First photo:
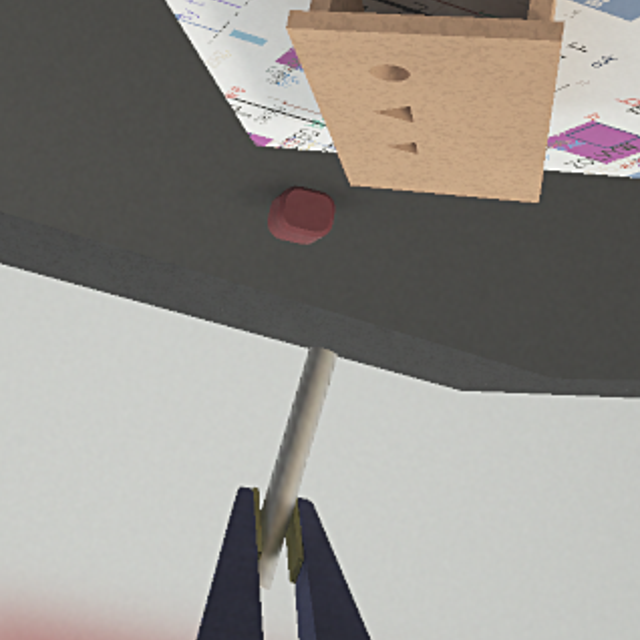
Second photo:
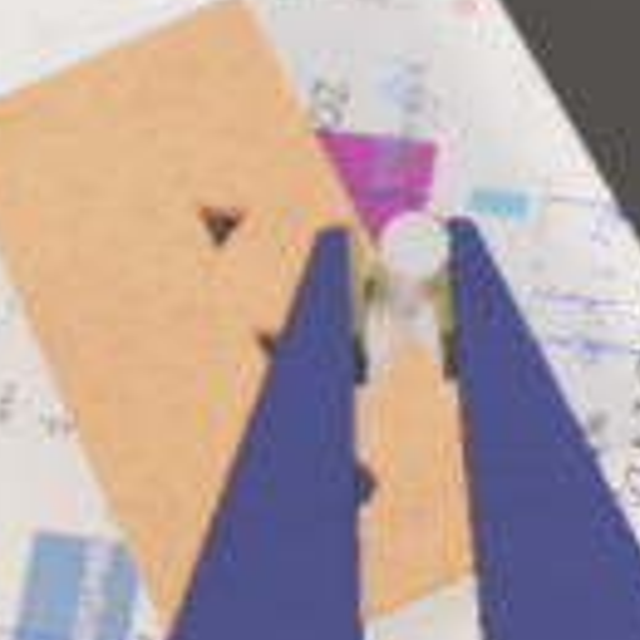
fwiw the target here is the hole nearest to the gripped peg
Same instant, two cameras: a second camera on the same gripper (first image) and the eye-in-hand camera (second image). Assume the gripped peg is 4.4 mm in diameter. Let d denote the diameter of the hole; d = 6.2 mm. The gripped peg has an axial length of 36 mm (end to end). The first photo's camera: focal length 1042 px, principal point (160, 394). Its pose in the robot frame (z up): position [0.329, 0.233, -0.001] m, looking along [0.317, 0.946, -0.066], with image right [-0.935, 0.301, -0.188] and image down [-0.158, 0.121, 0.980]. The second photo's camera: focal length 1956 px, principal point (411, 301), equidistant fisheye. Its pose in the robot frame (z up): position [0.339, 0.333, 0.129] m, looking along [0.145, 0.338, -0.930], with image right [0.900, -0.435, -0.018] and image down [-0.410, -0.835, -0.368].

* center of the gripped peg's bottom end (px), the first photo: (323, 352)
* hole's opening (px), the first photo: (389, 73)
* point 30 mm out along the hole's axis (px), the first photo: (355, 262)
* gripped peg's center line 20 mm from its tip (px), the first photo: (285, 480)
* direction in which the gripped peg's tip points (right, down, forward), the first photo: [0.30, -0.93, 0.21]
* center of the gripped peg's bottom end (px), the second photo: (361, 362)
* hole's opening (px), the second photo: (349, 482)
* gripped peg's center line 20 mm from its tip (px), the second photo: (388, 303)
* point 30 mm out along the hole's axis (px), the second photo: (333, 388)
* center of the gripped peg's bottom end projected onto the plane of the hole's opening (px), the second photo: (379, 508)
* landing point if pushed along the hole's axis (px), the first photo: (376, 61)

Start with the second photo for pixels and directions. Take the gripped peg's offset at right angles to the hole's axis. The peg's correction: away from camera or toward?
Away from the camera.

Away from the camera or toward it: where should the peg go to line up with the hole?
Away from it

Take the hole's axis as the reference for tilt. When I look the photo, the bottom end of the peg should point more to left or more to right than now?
right

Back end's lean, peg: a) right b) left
a

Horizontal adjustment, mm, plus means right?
-2.8 mm

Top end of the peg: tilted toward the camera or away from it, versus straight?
Toward

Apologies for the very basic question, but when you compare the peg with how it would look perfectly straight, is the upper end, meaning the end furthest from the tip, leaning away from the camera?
No

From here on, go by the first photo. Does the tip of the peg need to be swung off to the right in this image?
No.

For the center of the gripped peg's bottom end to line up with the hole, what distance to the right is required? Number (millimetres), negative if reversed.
2.3

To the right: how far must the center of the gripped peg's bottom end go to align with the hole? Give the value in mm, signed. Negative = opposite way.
2.3
